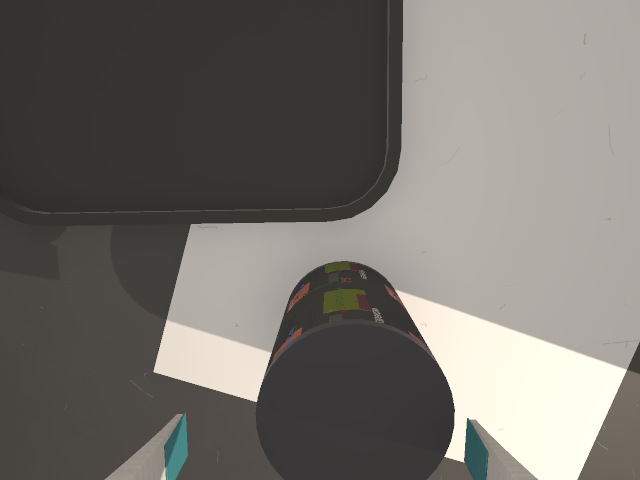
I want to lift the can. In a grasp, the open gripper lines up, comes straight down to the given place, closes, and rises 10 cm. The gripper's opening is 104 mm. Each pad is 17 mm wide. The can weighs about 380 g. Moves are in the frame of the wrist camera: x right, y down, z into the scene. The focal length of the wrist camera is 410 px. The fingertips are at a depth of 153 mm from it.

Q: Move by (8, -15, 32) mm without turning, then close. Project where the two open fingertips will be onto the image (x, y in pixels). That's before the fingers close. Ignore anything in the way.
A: (227, 367) and (457, 371)

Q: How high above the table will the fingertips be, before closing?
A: 77 mm

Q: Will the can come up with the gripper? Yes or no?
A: Yes
